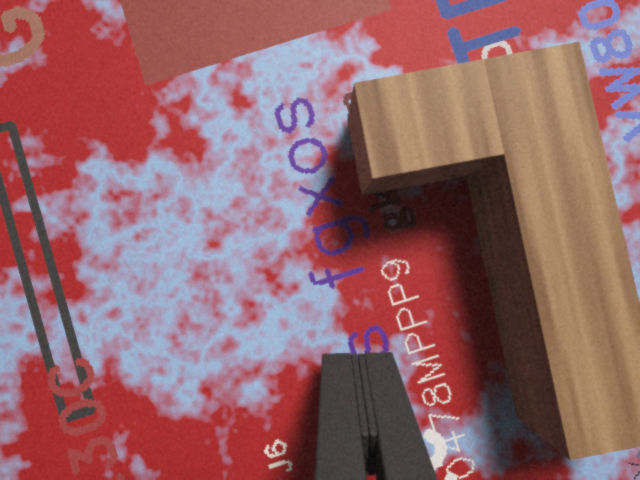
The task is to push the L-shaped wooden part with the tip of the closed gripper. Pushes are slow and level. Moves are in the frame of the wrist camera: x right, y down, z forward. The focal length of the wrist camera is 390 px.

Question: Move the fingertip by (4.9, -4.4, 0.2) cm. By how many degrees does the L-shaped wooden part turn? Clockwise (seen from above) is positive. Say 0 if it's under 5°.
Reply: -26

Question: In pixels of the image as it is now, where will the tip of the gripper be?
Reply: (528, 212)
